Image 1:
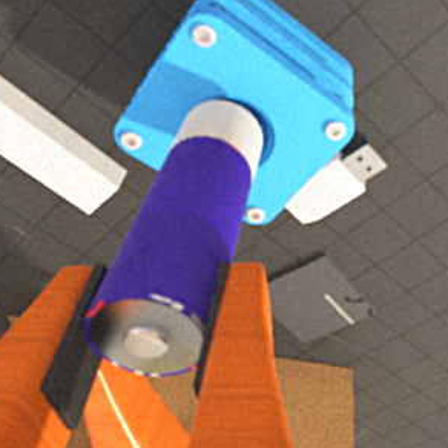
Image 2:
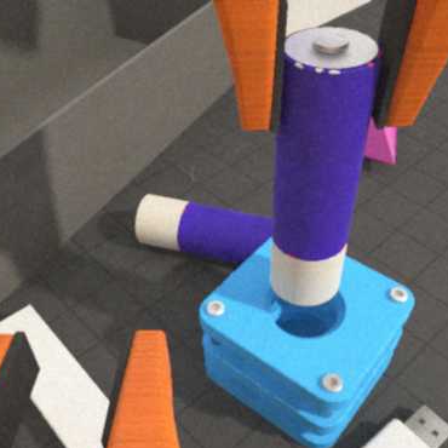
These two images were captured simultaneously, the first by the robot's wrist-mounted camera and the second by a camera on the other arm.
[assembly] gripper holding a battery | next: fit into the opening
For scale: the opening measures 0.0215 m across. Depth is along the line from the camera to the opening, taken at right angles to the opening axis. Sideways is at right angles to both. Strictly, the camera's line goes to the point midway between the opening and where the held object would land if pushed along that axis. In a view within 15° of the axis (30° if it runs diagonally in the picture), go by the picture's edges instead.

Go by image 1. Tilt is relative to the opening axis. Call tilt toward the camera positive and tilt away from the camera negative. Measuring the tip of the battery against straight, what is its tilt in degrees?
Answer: -2°
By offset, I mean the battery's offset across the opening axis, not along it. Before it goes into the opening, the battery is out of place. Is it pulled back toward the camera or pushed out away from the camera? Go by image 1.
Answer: Pulled back
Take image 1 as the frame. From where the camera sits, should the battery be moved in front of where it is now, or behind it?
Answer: behind
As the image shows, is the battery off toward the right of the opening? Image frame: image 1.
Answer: No
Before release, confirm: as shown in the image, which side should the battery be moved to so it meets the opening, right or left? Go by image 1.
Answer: Right
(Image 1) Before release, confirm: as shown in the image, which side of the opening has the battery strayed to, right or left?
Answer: Left
